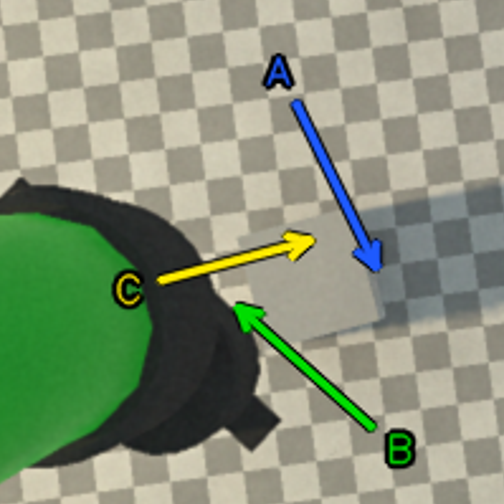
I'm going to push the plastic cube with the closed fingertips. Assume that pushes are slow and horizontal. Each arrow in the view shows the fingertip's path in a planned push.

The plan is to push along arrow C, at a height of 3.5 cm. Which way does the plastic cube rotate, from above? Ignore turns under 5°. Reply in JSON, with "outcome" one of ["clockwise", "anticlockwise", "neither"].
{"outcome": "clockwise"}
